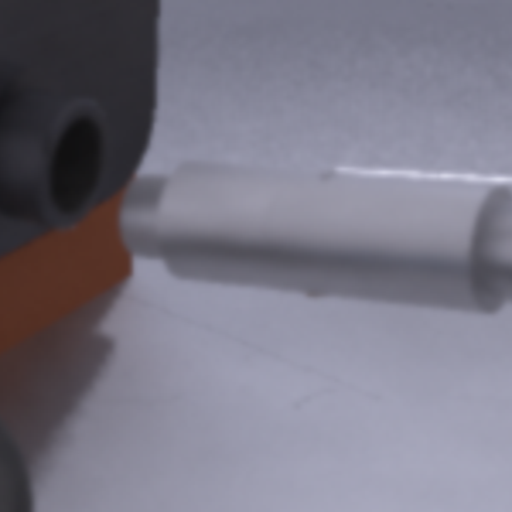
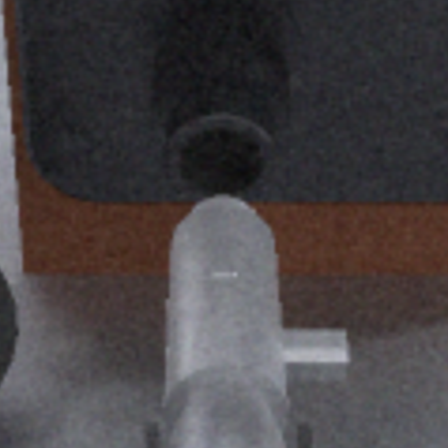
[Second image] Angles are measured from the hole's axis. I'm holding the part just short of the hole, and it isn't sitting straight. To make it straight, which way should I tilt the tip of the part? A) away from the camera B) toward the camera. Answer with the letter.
B
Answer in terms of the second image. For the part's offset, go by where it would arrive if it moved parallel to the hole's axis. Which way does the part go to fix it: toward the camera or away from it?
Toward the camera, 4 mm.
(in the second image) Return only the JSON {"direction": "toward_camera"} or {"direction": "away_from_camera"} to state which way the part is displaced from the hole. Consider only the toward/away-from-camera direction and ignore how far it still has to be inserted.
{"direction": "away_from_camera"}
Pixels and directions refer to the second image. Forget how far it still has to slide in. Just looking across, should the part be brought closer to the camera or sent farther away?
closer
